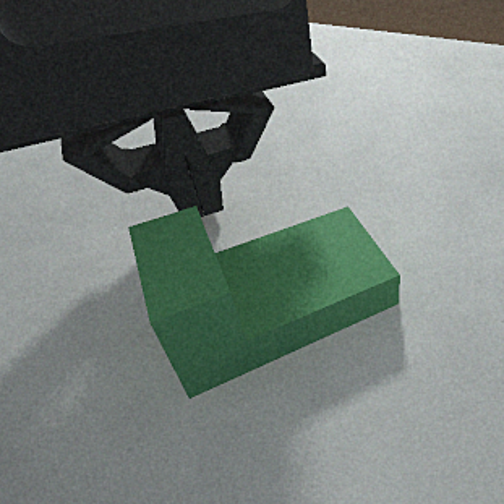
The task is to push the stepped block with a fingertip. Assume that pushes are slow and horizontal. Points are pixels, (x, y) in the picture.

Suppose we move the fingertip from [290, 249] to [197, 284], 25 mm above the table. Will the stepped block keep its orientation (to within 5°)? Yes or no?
Yes
